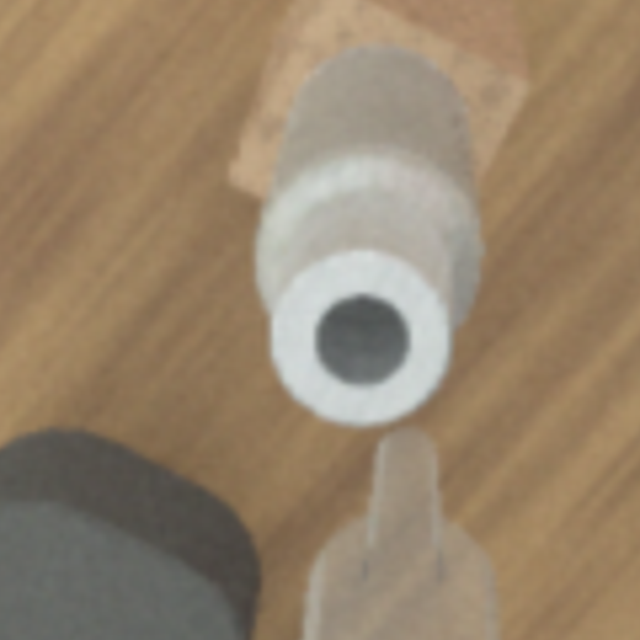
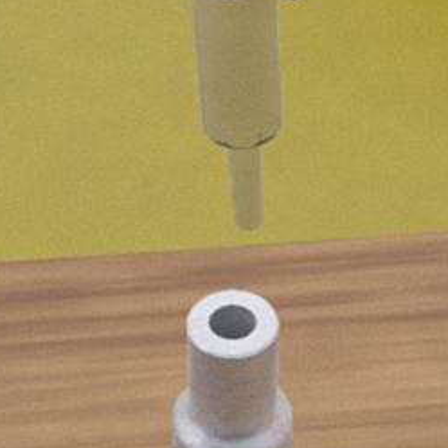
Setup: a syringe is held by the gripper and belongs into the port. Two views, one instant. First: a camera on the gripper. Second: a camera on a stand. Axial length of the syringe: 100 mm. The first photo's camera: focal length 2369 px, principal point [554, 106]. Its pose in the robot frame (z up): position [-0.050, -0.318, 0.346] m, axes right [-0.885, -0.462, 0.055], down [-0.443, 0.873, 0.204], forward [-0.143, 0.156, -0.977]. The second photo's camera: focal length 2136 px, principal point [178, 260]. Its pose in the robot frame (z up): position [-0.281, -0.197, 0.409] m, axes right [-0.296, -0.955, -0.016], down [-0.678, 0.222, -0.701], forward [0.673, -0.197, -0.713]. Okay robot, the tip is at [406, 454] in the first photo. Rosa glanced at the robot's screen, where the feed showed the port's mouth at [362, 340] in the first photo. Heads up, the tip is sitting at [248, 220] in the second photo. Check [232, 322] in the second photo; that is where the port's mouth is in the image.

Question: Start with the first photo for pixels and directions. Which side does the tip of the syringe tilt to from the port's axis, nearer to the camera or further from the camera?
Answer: nearer

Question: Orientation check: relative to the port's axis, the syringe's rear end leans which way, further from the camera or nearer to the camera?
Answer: further

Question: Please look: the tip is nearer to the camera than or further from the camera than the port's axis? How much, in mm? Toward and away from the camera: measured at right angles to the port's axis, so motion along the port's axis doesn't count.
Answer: 0 mm

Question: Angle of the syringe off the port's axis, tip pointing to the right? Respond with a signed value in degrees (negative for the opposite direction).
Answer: 0
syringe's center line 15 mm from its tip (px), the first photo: [403, 556]
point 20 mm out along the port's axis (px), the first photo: [355, 428]
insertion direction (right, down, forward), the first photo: [-0.06, -0.20, 0.98]
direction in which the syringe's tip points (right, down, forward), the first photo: [-0.05, -0.27, 0.96]
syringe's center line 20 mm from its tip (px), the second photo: [242, 120]
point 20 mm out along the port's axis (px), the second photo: [232, 228]
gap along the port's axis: 24 mm
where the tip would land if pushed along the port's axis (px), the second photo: [247, 335]
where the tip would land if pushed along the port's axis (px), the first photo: [408, 345]

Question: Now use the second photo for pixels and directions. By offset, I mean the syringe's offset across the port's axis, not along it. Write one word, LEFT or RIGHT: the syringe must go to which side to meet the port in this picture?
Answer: LEFT
